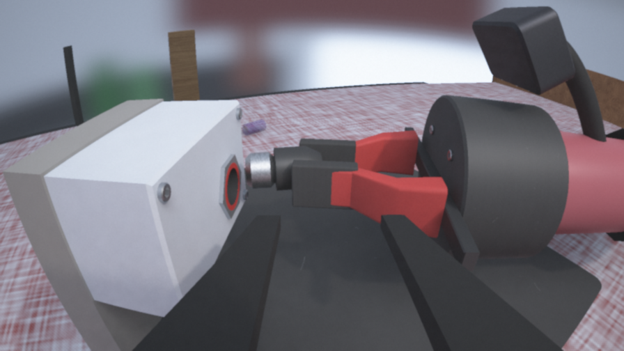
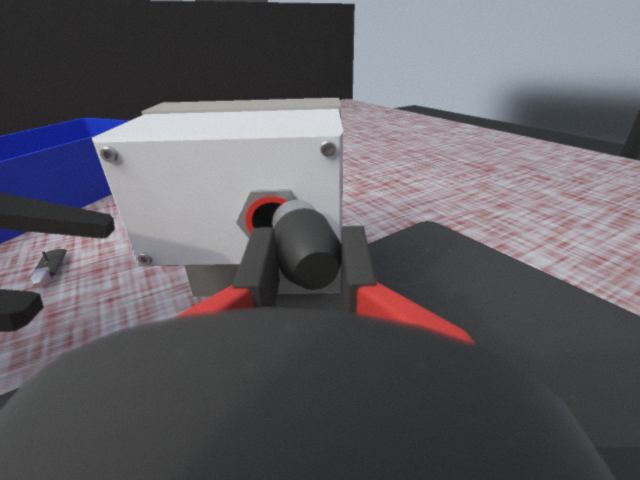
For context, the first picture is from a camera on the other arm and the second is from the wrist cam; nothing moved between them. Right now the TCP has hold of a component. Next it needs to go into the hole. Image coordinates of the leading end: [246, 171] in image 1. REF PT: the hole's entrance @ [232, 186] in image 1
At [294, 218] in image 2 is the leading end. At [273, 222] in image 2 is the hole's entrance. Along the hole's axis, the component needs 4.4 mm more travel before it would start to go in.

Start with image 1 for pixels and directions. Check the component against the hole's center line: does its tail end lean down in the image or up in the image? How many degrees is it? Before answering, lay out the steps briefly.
Leading end at [246, 171]
20 mm back along its center line: [287, 168]
If it were straight, that would be at [287, 173]
The difference has a component of 5.1 px up in the image
At about 2.1 px/mm, that's 5.1 / 2.1 = 2.4 mm
Its tail end leans asin(2.4 / 20) = 7° that way, so its leading end points down in the image
Answer: 7° up
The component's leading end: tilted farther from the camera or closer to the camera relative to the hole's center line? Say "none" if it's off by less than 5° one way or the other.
closer
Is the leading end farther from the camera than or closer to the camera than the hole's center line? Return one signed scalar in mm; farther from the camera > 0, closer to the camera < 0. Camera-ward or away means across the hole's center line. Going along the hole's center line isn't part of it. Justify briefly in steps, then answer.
Image 1: leading end at [246, 171], hole at [232, 186]
Image 2: leading end at [294, 218], hole at [273, 222]
Let g be the gap along the axis, d the offset away from image 1's camera, and s the offset downward in image 1
s ≈ -7.5 mm
In image 1 it looks 6.0 mm out along the axis: 0.95 g + 0.3 d + 0.01 s = 6.0
In image 2 it looks 7.2 mm across the axis (right is positive): 0.99 d - 0.16 s = 7.2
Solving: g = 4.5 mm, d = 6.1 mm
Answer: 6.1
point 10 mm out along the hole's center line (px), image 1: [253, 187]
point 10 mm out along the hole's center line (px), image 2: [270, 234]
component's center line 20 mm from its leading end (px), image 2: [305, 244]
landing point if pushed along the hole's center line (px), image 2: [295, 212]
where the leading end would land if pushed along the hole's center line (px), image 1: [237, 170]
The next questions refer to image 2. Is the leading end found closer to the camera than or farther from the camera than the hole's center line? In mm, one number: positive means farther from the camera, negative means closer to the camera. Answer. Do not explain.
-6.0
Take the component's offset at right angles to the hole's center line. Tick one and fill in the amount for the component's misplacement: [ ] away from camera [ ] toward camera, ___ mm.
Toward camera, 6.0 mm
